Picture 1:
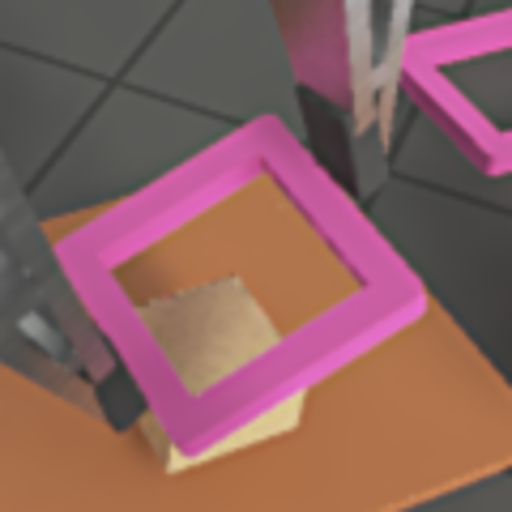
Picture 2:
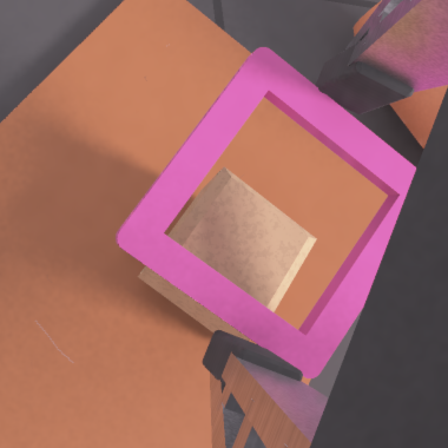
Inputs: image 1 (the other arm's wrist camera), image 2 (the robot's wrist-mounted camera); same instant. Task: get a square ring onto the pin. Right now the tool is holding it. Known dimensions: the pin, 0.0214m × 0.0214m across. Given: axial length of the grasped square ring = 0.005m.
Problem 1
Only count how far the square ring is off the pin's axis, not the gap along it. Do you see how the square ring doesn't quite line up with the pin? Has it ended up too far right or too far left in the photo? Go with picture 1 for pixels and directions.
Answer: It's ended up too far right.

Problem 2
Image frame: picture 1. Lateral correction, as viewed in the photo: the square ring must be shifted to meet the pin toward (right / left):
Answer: Left

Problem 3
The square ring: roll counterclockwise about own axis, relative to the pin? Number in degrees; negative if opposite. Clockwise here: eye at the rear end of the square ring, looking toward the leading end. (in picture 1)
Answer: +2

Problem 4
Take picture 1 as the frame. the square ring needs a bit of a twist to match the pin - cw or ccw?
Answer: cw

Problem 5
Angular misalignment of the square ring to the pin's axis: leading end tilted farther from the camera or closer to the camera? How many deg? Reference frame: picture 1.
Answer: 15 degrees farther

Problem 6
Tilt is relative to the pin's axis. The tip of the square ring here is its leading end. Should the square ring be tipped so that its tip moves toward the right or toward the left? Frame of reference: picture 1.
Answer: Its tip should move toward the left.

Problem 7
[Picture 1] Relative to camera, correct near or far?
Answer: Near

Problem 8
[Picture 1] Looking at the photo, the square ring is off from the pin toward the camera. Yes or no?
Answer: No

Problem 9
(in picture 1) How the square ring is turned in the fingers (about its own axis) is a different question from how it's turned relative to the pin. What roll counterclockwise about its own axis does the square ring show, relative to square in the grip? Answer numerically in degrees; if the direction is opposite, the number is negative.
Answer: -13
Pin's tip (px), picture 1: (208, 335)
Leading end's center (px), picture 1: (234, 285)
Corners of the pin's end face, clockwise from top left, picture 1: (127, 311), (231, 277), (291, 360), (181, 398)
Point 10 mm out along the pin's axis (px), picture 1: (214, 288)
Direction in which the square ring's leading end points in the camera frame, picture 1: [0.29, 0.53, 0.80]
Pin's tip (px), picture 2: (246, 244)
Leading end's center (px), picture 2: (279, 213)
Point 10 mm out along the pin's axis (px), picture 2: (271, 225)
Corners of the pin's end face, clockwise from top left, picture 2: (231, 176), (308, 237), (262, 314), (178, 251)
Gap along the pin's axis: 9.4 mm
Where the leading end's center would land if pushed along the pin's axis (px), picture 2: (255, 231)
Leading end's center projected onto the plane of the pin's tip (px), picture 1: (227, 330)

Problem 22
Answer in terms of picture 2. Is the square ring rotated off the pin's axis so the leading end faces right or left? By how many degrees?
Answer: 8 degrees right
